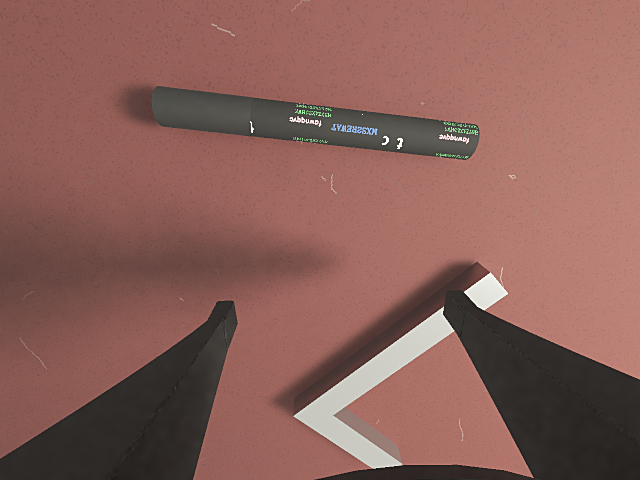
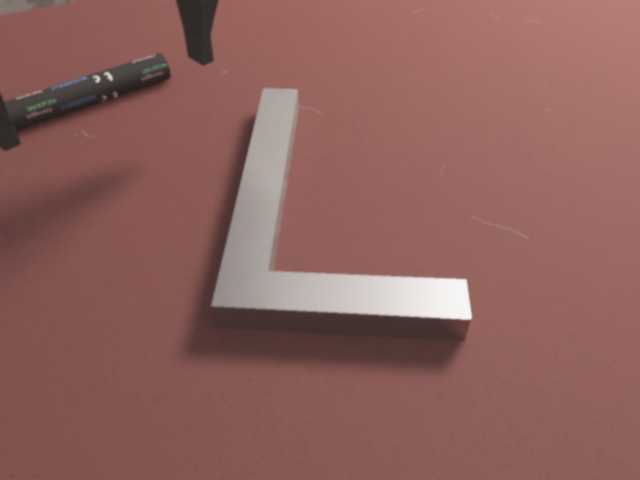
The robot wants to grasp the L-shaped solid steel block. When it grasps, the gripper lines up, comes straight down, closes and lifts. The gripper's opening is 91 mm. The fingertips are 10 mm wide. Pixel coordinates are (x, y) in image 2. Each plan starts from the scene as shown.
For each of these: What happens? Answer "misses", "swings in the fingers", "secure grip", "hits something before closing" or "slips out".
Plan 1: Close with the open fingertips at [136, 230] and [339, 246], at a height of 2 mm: secure grip
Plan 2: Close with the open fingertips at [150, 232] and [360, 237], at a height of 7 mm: secure grip
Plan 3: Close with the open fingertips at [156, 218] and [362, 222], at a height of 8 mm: secure grip
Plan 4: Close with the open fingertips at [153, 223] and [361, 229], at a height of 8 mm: secure grip
